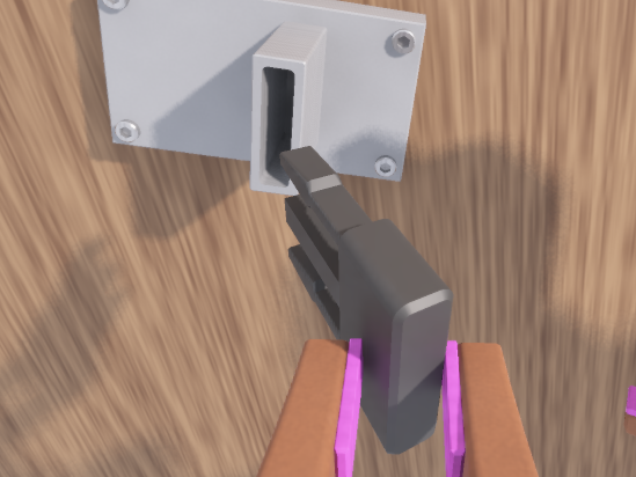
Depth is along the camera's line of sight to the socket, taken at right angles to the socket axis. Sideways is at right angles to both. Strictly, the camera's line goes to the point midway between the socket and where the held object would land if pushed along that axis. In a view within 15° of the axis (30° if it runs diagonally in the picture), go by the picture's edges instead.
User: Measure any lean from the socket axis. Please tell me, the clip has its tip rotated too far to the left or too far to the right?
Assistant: Too far to the left.
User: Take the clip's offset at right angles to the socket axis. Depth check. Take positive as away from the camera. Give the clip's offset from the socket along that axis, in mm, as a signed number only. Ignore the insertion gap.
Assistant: +1.8
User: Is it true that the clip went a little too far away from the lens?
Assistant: Yes
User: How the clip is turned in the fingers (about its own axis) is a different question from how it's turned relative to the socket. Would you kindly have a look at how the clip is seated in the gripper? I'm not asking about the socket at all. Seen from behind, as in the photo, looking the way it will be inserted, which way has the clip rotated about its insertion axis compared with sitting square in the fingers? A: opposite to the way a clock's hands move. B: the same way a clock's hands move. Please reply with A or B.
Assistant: B
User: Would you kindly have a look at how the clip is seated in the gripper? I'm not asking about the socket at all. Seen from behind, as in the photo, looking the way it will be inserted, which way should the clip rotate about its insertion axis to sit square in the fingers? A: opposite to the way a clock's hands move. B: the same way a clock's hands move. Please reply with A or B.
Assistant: A
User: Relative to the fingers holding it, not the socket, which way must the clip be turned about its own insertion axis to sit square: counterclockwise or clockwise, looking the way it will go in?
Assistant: Counterclockwise
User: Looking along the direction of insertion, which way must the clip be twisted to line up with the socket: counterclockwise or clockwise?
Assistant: clockwise
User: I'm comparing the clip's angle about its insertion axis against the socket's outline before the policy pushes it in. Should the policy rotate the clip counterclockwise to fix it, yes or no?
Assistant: No.
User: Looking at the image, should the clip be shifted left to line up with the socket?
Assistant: Yes
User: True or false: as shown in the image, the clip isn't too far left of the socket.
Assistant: True
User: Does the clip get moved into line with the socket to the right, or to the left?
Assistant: left
